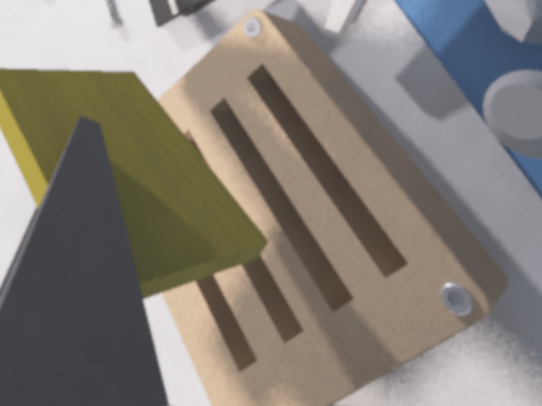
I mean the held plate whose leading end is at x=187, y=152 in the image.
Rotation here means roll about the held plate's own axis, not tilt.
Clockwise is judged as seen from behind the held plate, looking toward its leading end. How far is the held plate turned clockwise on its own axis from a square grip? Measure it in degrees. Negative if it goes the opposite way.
2
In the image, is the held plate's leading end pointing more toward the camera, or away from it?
Away
